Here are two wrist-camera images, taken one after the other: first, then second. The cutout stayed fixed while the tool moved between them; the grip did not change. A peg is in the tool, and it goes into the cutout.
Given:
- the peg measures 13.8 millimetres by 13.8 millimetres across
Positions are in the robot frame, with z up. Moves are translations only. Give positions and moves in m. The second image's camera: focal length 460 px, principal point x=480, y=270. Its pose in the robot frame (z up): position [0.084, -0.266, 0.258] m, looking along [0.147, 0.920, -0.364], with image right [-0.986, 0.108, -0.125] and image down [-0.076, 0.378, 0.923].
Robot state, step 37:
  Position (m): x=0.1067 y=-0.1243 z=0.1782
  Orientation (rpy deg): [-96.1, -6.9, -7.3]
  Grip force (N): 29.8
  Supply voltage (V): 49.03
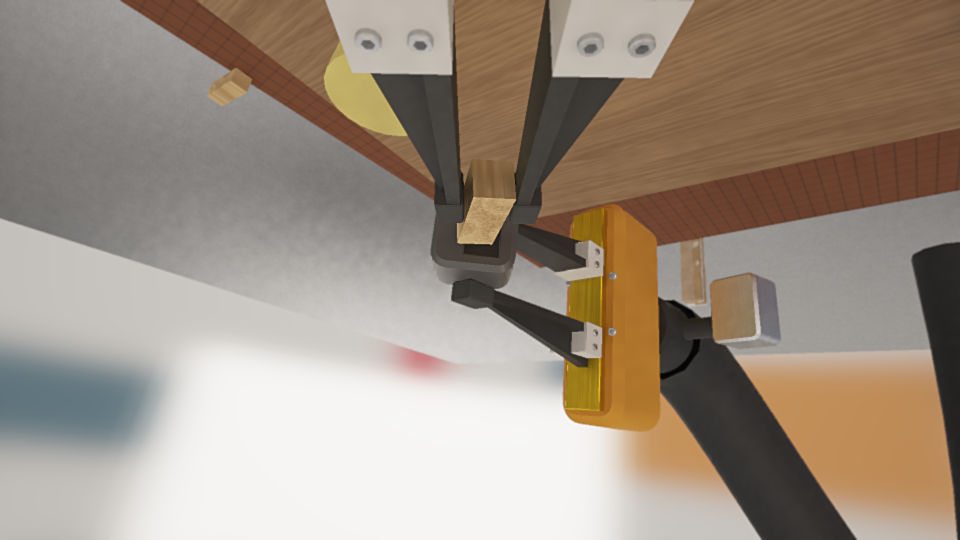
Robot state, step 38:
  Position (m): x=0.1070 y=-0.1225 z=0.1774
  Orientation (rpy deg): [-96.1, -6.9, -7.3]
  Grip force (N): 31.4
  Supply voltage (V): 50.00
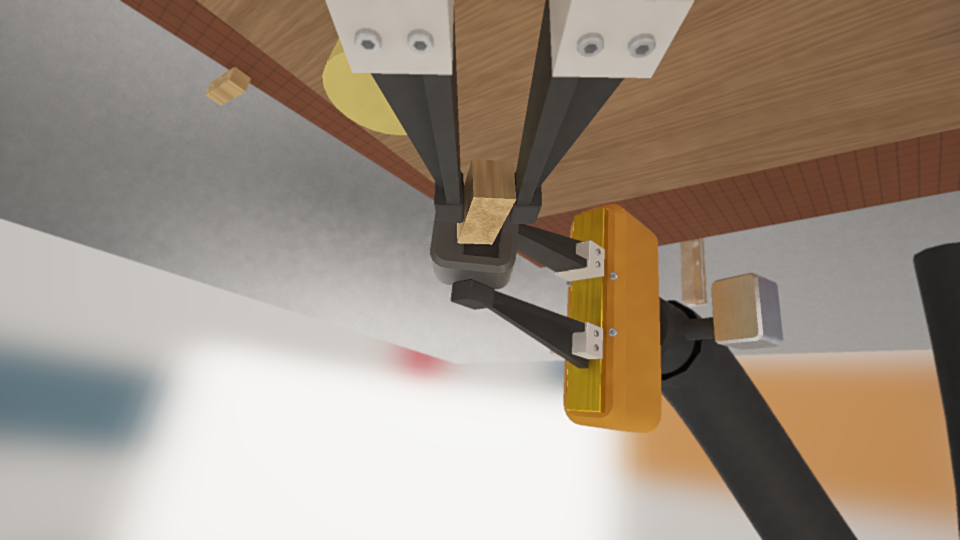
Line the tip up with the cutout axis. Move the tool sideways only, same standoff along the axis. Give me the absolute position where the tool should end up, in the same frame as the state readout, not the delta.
x=0.1034 y=-0.1220 z=0.1777

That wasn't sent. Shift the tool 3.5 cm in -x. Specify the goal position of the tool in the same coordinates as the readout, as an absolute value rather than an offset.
x=0.0720 y=-0.1225 z=0.1774

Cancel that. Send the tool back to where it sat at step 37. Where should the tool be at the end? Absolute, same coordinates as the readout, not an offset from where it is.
x=0.1067 y=-0.1243 z=0.1782
